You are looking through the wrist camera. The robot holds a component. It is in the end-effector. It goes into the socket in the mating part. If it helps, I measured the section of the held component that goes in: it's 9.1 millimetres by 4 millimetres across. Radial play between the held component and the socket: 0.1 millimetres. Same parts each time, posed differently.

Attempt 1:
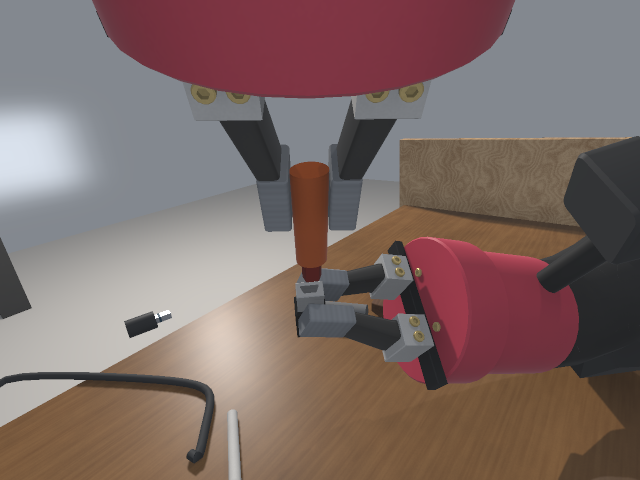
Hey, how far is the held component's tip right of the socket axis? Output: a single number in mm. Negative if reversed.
+1.4

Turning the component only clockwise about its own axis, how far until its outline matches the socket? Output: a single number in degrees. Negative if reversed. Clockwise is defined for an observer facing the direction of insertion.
+1

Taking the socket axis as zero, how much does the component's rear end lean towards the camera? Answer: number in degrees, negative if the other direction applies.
-5

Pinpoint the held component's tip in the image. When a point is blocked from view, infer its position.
(312,278)

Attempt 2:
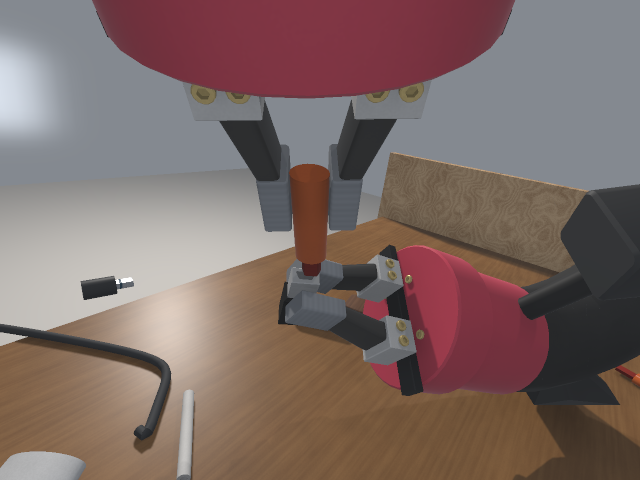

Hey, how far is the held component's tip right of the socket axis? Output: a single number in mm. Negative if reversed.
+2.0

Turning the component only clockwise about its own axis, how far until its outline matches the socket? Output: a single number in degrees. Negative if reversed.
-6

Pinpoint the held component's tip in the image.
(311,272)

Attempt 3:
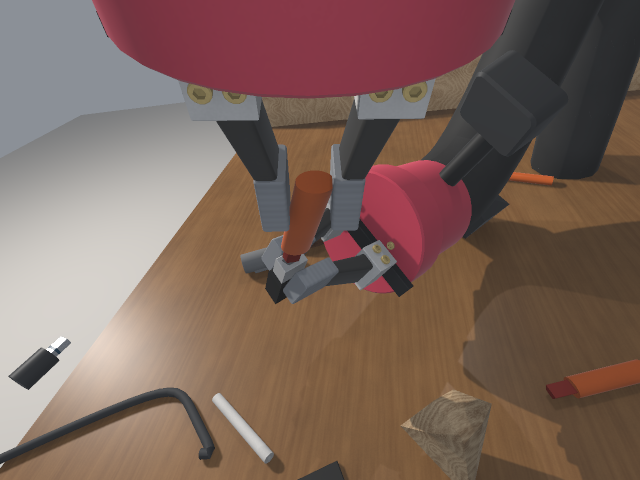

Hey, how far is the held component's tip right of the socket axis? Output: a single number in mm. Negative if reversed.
-0.1

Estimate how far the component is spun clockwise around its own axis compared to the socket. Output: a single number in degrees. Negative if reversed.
+23

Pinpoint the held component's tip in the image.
(292,258)

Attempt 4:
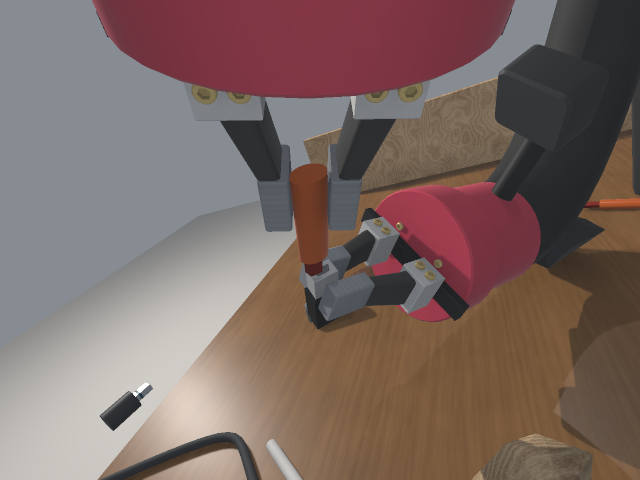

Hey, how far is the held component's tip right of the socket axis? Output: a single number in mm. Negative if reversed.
-3.2

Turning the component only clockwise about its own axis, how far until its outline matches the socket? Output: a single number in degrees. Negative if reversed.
-5

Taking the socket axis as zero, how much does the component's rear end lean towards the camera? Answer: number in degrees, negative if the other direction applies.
+4

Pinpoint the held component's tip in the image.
(315,271)

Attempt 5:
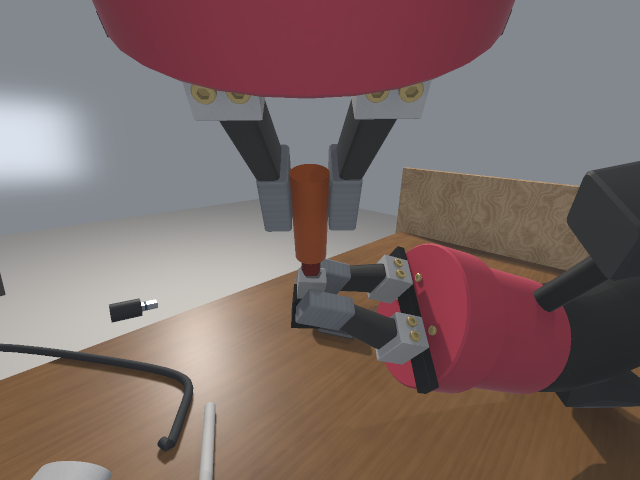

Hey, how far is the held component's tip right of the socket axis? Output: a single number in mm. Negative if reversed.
-0.8

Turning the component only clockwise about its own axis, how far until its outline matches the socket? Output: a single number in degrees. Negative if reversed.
0

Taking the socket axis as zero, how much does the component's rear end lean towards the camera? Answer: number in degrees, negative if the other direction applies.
+4

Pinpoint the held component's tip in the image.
(311,272)

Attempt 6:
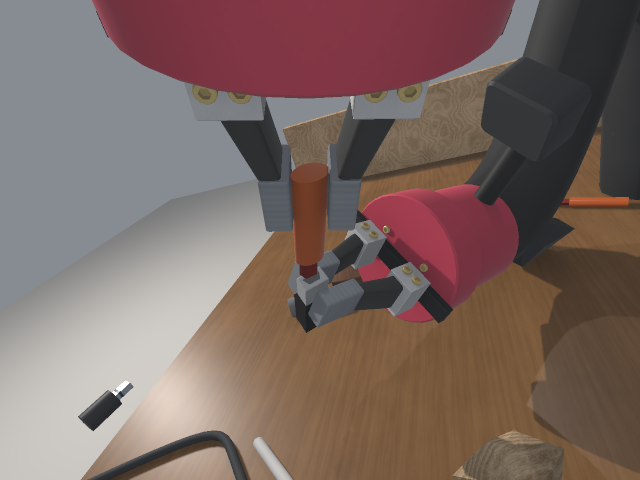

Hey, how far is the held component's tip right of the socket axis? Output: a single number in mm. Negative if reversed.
-1.4

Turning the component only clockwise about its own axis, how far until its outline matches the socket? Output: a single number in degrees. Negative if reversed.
-5

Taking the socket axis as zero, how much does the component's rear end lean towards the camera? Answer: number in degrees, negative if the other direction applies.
-1

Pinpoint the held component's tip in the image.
(309,273)

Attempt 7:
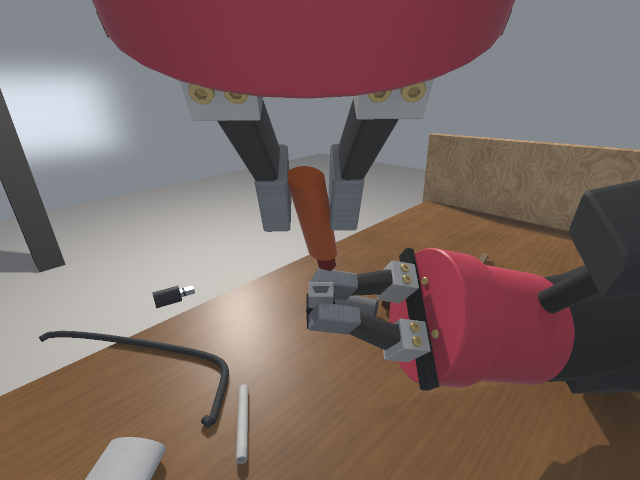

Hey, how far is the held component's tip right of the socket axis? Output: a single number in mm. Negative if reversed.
+2.2

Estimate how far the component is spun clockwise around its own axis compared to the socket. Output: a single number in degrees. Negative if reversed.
+20

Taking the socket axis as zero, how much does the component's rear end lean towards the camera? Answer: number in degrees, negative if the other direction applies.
+1

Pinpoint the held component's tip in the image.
(326,266)

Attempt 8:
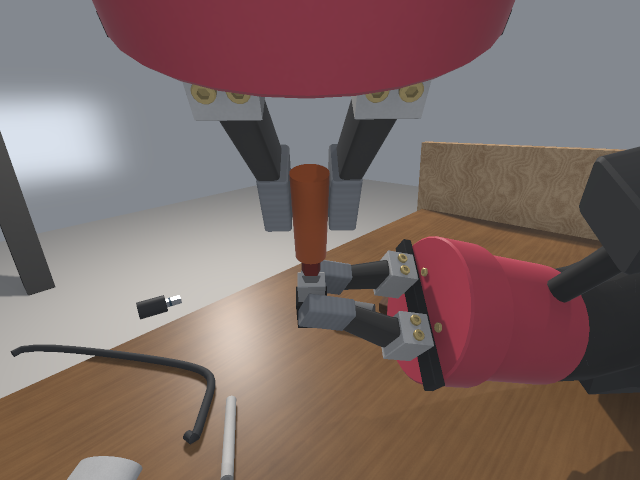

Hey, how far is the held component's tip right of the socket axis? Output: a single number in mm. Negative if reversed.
0.0

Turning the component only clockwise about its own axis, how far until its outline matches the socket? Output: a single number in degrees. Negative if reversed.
0

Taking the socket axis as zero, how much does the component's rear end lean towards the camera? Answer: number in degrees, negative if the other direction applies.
0

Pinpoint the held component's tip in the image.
(311,272)
